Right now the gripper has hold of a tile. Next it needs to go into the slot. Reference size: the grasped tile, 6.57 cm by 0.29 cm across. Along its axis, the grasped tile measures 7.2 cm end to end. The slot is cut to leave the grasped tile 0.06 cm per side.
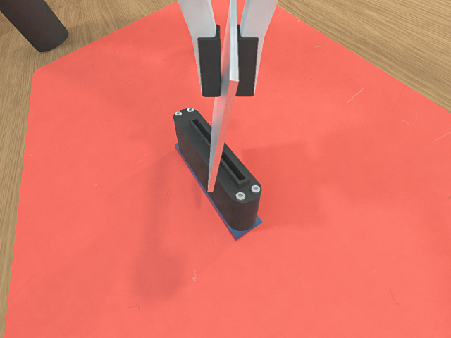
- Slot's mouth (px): (215, 146)
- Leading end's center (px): (212, 147)
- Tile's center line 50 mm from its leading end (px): (225, 78)
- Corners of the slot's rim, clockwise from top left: (192, 120), (197, 118), (245, 178), (240, 181)
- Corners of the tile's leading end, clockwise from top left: (212, 111), (216, 112), (212, 192), (207, 191)
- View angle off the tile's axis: 41 degrees
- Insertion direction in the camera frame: [-0.01, 0.67, 0.74]
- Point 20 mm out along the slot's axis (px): (215, 122)
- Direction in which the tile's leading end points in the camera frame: [-0.16, 0.58, 0.80]
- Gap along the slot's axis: 5.6 mm
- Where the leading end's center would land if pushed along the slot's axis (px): (213, 153)

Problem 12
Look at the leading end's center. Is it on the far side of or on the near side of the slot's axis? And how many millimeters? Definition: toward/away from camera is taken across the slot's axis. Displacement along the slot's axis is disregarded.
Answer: Near side, 6.8 mm

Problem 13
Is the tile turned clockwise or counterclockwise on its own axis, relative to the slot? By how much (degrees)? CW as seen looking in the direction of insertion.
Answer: Clockwise, 30 degrees

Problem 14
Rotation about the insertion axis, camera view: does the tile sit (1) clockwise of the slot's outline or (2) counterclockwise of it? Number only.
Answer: 1

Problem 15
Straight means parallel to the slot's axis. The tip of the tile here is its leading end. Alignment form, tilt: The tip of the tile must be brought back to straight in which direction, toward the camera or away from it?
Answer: The tip must be brought back 7° toward the camera.

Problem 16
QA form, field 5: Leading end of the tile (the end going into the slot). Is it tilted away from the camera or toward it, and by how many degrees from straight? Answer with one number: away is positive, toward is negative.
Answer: 7°

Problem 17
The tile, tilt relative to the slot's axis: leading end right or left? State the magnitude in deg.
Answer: Left, 8 degrees

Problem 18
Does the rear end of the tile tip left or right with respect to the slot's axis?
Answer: Right
